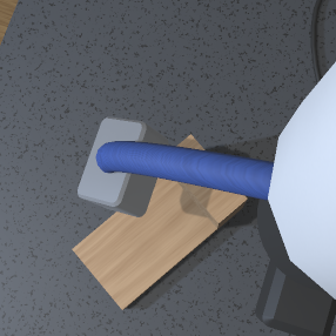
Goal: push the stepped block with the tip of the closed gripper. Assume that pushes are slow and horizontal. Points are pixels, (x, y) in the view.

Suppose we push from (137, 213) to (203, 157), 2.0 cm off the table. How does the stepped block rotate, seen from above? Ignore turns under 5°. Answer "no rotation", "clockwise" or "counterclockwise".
clockwise
